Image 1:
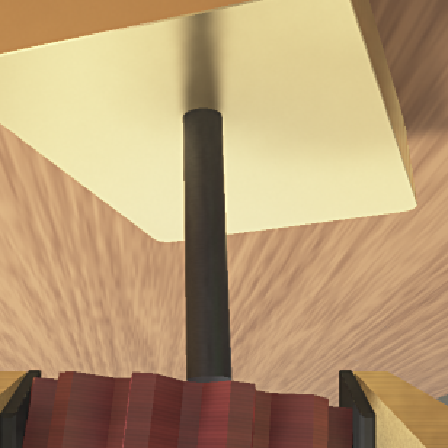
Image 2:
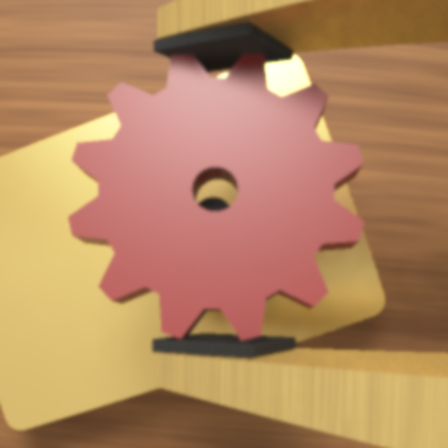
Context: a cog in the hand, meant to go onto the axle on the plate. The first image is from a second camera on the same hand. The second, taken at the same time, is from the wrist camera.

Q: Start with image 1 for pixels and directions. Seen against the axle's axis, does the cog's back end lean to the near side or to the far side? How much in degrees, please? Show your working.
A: If it were straight, the cog would be seen about 83° from end-on
It's seen about 84° from end-on
Its back end leans 84 - 83 = 1° to the far side, so its leading end points to the near side
So: far side, 1°
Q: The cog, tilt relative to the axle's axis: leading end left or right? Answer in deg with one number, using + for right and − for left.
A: 7
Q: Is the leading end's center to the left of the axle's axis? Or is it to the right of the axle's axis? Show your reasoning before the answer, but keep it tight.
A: Leading end at x=192, y=399, axle at x=209, y=379
Gap along the axis ≈ 3.2 mm
Pushed straight on, it lands at x=192, y=379
Its miss has a component of 16.7 px left
Scale that way ≈ 5.95 px/mm
Offset = 16.7 / 5.95 = 2.8 mm
So: left
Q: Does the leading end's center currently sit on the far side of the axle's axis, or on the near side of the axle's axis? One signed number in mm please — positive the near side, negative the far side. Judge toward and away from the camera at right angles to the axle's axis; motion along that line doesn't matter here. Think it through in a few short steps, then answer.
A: Leading end at x=192, y=399, axle at x=209, y=379
Gap along the axis ≈ 3.2 mm
Pushed straight on, it lands at x=192, y=379
Its miss has a component of 1.0 px to the near side
Scale that way ≈ 0.92 px/mm
Offset = 1.0 / 0.92 = 1.1 mm
So: 1.1
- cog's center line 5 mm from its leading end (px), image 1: x=189, y=431
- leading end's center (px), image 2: x=217, y=200
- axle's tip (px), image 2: x=213, y=216
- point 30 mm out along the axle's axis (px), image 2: x=204, y=205
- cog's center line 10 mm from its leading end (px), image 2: x=215, y=189
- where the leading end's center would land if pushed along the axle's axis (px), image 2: x=218, y=202
